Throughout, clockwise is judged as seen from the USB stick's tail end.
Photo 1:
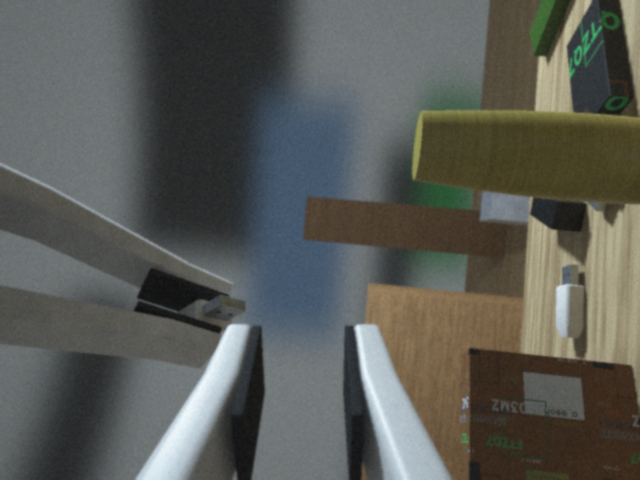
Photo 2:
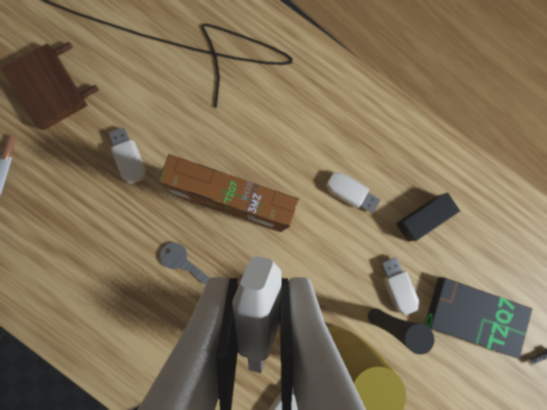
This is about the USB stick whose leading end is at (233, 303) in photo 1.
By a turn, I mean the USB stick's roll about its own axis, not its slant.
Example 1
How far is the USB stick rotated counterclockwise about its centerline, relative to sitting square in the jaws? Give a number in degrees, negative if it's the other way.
-16
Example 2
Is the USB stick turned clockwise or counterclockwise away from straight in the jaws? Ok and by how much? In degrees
16 degrees clockwise
